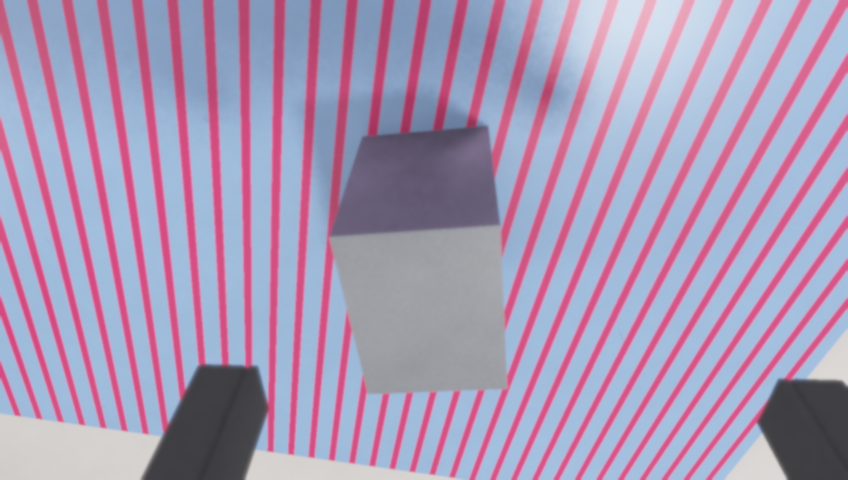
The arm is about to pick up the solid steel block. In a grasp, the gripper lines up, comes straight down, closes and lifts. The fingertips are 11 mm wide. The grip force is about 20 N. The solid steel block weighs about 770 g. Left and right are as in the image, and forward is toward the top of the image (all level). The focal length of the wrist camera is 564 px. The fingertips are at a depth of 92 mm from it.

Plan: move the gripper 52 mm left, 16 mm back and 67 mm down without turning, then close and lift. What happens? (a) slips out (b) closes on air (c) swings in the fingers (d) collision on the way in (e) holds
d

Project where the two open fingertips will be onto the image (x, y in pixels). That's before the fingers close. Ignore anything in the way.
(160, 235) and (446, 238)

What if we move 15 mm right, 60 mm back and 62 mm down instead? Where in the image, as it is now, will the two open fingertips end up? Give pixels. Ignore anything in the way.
(398, 365) and (659, 372)

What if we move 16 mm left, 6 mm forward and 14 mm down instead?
(195, 300) and (647, 308)

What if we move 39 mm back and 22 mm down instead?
(316, 427) and (664, 437)

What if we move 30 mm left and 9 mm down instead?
(112, 342) and (564, 352)
